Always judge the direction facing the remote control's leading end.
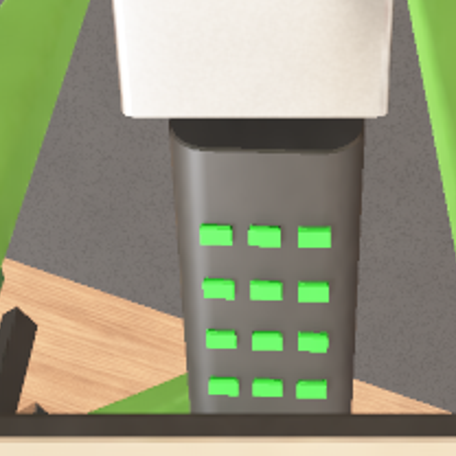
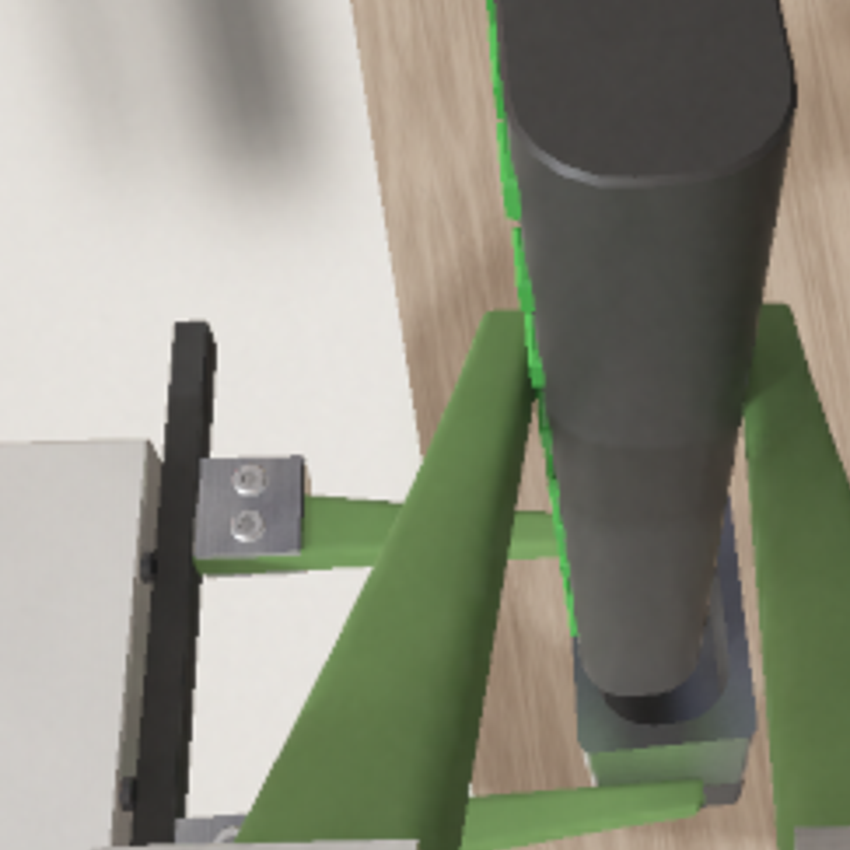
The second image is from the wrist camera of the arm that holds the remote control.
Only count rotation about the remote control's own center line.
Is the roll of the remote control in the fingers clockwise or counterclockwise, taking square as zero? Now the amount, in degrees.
Clockwise, 6 deg
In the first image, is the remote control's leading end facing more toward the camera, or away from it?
Toward
